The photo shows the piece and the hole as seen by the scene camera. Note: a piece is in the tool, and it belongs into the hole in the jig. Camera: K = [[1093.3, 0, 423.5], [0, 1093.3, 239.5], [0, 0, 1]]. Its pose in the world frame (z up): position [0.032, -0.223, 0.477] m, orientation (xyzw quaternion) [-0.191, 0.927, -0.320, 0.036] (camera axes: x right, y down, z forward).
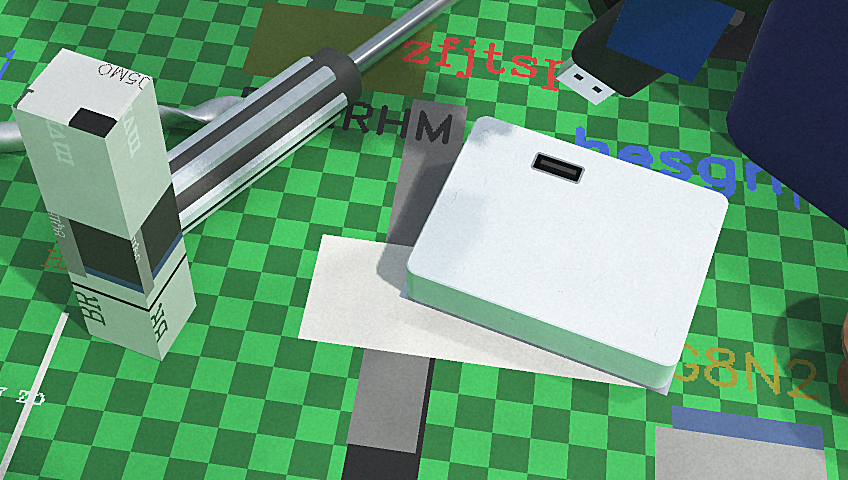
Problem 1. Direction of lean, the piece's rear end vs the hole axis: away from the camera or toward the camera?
Toward

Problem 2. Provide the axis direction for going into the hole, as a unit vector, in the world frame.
[0.00, -0.10, -0.99]

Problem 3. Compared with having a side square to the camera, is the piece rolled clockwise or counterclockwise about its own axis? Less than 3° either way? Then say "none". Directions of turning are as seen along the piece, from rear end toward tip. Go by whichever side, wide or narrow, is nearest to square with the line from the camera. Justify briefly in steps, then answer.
Across its tip, its midline runs from [558, 71] to [599, 98]
Square to the camera, that would run from [563, 64] to [593, 105]
So it's rolled about 25° counterclockwise
Answer: Counterclockwise

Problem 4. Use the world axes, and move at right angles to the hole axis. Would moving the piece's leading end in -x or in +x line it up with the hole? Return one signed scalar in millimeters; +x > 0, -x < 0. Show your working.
Move right ≈ -0.9 mm, along [-0.99, -0.16, 0.02]
Move away from the camera ≈ 0.1 mm, along [0.16, -0.98, 0.10]
x: -0.9 × -0.99 + 0.1 × 0.16 = 0.9 mm
Answer: 0.9

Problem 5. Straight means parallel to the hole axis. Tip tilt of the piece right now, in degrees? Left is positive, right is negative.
+24°

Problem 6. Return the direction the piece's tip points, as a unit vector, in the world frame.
[0.44, -0.20, -0.88]

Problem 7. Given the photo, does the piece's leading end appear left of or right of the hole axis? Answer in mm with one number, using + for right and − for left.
0.9
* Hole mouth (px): [557, 167]
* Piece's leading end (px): [578, 84]
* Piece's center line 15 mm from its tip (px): [612, 59]
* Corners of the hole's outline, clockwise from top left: [538, 153], [582, 168], [577, 182], [532, 167]
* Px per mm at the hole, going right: 3.9
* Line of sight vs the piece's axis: 38°
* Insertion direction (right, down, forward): [-0.02, 0.53, 0.85]
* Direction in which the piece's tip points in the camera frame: [-0.38, 0.24, 0.89]
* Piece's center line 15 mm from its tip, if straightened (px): [588, 41]
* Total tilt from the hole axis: 27°
